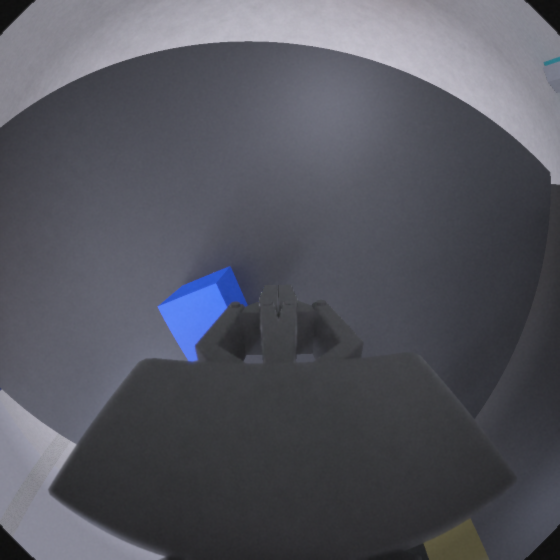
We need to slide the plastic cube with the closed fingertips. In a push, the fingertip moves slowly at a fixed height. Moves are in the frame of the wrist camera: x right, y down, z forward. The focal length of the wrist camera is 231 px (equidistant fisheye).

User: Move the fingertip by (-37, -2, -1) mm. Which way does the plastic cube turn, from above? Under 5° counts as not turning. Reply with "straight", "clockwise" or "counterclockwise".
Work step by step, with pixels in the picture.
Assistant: The push goes from (278, 302) to (221, 298).
In the picture, it goes mostly left.
The center of mass is at (209, 312). Projected to the push's height, it's at (205, 318).
The push's line passes above the center of mass.
Pushing left, above the center of mass, turns it counterclockwise.
Answer: counterclockwise
